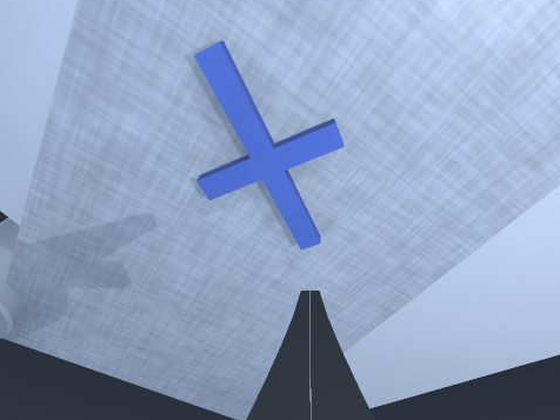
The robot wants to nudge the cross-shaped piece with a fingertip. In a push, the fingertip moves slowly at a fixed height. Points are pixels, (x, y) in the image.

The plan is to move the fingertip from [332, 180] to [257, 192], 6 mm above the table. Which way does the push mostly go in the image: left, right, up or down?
left

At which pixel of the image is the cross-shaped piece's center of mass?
[268, 161]

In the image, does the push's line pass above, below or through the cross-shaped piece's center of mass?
Below it

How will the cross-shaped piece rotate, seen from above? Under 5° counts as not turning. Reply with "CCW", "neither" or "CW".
CW
